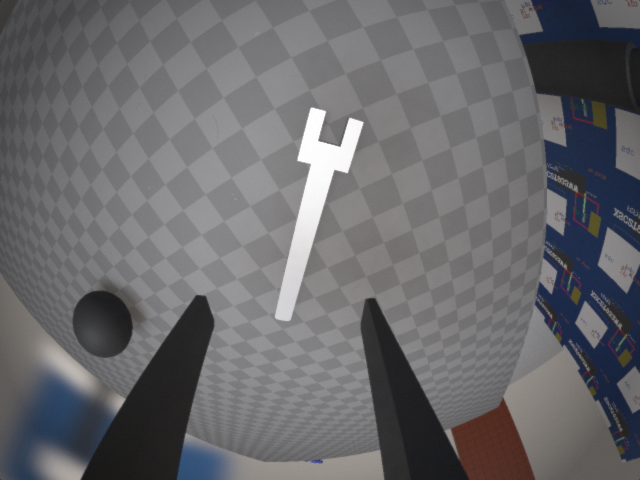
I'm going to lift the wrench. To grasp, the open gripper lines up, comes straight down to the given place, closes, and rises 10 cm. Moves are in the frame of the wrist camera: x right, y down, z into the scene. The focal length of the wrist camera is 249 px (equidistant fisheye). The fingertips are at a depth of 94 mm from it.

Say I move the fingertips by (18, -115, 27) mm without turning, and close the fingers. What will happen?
The fingers miss it, and close on air.

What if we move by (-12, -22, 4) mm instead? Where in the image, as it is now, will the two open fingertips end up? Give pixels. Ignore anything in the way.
(188, 253) and (333, 255)

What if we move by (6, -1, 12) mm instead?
(233, 301) and (371, 302)

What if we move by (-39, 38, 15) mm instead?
(168, 360) and (276, 373)

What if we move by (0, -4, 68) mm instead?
(252, 275) and (345, 276)

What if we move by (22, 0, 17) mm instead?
(269, 301) and (401, 299)

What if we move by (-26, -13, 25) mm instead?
(185, 269) and (301, 272)

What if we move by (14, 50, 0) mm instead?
(251, 410) and (385, 407)
